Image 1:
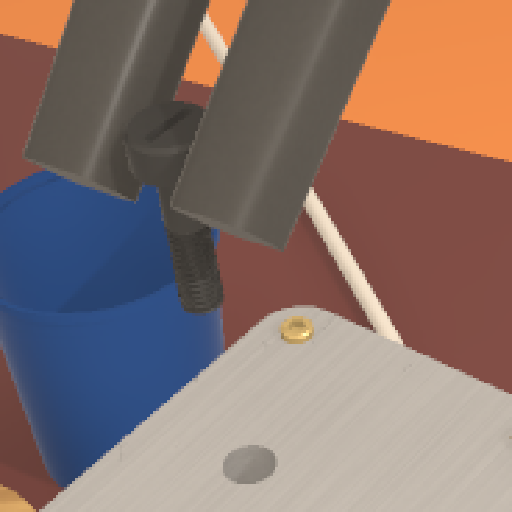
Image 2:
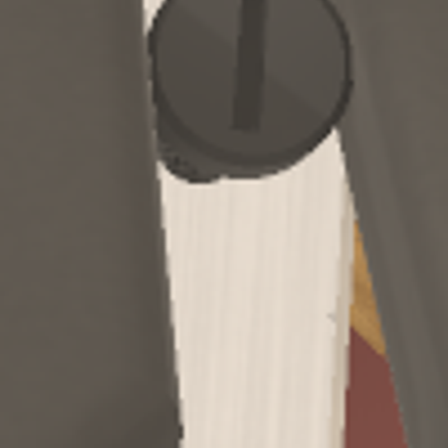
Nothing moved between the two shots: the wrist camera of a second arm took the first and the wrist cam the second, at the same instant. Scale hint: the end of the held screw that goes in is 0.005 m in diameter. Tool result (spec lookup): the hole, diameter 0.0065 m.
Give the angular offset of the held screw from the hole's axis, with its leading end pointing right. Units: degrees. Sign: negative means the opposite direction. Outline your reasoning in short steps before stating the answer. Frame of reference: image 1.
Leading end at (202, 301)
20 mm back along its center line: (173, 153)
If it were straight, that would be at (176, 153)
The difference has a component of 2.4 px left
At about 9.73 px/mm, that's 2.4 / 9.73 = 0.2 mm
Its rear end leans asin(0.2 / 20) = 1° that way, so its leading end points right
Answer: 1

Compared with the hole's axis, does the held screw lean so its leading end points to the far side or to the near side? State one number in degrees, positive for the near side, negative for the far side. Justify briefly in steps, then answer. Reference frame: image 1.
If it were straight, the held screw would be seen about 51° from end-on
It's seen about 51° from end-on
Its rear end leans 51 - 51 = 0°
Answer: 0

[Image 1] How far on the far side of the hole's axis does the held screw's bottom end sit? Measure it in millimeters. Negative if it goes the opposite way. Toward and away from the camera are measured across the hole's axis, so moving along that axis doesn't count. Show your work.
Leading end at (202, 301), hole at (249, 464)
Gap along the axis ≈ 22.7 mm
Pushed straight in, it lands at (228, 447)
Its miss has a component of 20.5 px to the far side
Scale that way ≈ 5.96 px/mm
Offset = 20.5 / 5.96 = 3.4 mm
Answer: 3.4

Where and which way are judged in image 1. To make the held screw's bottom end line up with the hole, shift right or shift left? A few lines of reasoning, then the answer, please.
Leading end at (202, 301), hole at (249, 464)
Gap along the axis ≈ 22.7 mm
Pushed straight in, it lands at (228, 447)
Its miss has a component of 18.1 px left
Scale that way ≈ 8.53 px/mm
Offset = 18.1 / 8.53 = 2.1 mm
Answer: right
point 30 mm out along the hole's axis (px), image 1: (216, 266)
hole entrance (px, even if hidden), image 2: (111, 176)
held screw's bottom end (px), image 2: (197, 141)
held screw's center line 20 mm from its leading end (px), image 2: (241, 74)
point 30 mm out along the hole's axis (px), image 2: (135, 97)
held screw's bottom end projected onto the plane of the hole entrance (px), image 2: (169, 194)

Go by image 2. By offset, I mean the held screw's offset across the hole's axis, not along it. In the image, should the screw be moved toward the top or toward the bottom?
Top

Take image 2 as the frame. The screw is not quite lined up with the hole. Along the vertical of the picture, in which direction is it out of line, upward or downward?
Downward
